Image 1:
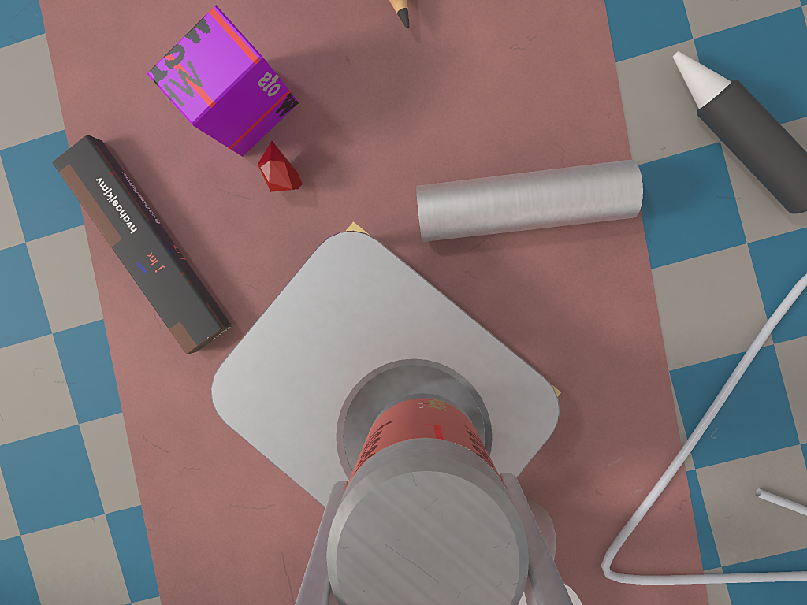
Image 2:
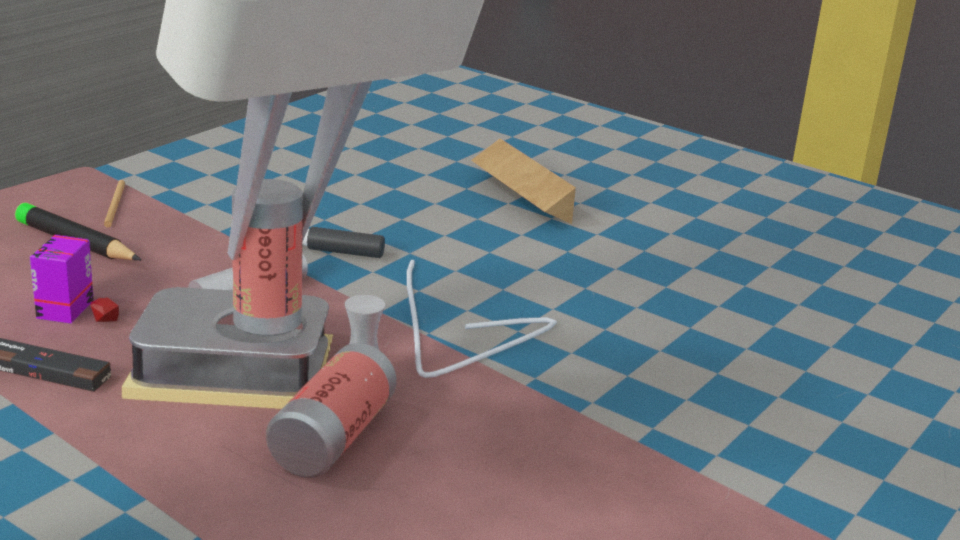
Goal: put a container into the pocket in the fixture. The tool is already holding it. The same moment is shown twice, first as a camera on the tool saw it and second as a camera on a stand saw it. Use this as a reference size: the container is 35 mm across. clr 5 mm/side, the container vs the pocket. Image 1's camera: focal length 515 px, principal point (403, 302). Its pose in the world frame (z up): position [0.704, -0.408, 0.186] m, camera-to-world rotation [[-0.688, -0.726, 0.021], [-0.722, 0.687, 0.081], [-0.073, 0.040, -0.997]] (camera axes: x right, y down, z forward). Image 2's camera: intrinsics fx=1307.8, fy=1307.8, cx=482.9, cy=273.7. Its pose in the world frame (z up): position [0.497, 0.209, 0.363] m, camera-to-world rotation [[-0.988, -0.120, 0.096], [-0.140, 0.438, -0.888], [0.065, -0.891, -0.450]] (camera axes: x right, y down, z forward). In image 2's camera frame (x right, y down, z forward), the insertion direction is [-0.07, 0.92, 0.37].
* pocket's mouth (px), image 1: (413, 436)
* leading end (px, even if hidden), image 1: (422, 448)
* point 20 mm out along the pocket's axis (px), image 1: (413, 454)
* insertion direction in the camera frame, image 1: [0.02, 0.02, 1.00]
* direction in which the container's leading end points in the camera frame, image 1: [0.03, 0.02, 1.00]
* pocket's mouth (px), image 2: (259, 322)
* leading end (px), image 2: (267, 323)
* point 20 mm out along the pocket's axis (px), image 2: (259, 287)
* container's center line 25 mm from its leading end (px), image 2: (267, 279)
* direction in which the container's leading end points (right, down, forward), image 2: [-0.06, 0.92, 0.38]
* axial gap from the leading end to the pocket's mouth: 0.3 mm
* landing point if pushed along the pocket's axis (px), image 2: (267, 324)
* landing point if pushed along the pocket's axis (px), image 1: (422, 448)
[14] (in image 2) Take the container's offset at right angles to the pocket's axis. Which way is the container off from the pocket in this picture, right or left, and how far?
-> Right, 4.2 mm
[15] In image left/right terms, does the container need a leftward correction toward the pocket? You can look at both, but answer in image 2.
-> Yes
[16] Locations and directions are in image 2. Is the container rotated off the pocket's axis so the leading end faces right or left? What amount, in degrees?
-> 0°
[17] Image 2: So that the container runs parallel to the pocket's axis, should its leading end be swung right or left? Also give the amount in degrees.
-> 0°
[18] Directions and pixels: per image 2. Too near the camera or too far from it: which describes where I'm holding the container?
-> Too near the camera.
